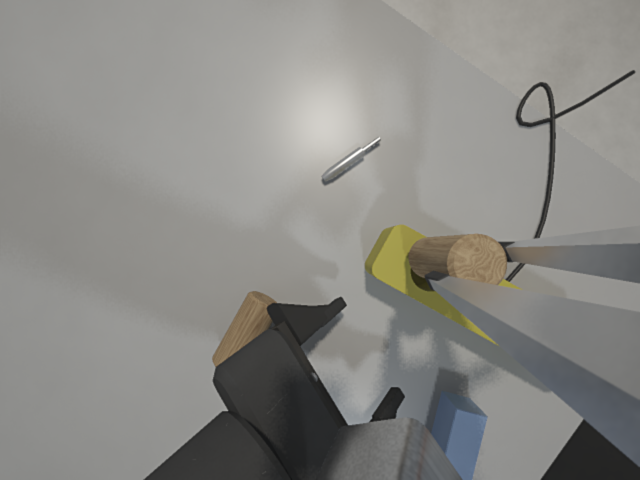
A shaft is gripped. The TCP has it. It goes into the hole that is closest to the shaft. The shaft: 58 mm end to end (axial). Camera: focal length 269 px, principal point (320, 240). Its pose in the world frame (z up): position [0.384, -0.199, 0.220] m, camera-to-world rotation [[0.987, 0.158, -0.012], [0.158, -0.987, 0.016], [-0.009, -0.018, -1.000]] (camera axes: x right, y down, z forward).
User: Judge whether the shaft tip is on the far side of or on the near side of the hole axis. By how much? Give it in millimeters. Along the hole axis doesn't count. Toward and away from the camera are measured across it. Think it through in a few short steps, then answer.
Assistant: Tip at (427, 257), hole at (430, 271)
Gap along the axis ≈ 7.6 mm
Pushed straight in, it lands at (423, 257)
Its miss has a component of 9.4 px to the near side
Scale that way ≈ 1.46 px/mm
Offset = 9.4 / 1.46 = 6.4 mm
So: Near side, 6.4 mm
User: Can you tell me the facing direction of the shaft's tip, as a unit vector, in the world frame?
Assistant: [0.00, 0.00, -1.00]
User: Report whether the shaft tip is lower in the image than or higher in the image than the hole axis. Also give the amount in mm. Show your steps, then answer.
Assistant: Tip at (427, 257), hole at (430, 271)
Gap along the axis ≈ 7.6 mm
Pushed straight in, it lands at (423, 257)
Its miss has a component of 13.0 px toward the top of the picture
Scale that way ≈ 1.45 px/mm
Offset = 13.0 / 1.45 = 9.0 mm
So: Higher, 9.0 mm
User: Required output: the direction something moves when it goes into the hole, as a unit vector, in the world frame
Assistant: [0.00, 0.00, -1.00]
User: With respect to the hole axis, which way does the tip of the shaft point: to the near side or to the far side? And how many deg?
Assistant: 0 degrees
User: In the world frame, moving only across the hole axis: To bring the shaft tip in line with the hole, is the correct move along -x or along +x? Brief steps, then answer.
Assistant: Move toward the bottom of the picture ≈ 9.0 mm, along [-0.03, -1.00, 0.00]
Move to the far side ≈ 6.4 mm, along [1.00, -0.03, 0.00]
x: 9.0 × -0.03 + 6.4 × 1.0 = 6.1 mm
So: +x
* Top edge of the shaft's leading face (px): (430, 240)
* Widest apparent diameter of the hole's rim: 40 px
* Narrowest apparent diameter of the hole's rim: 39 px
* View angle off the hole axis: 22 degrees
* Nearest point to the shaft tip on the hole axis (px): (435, 272)
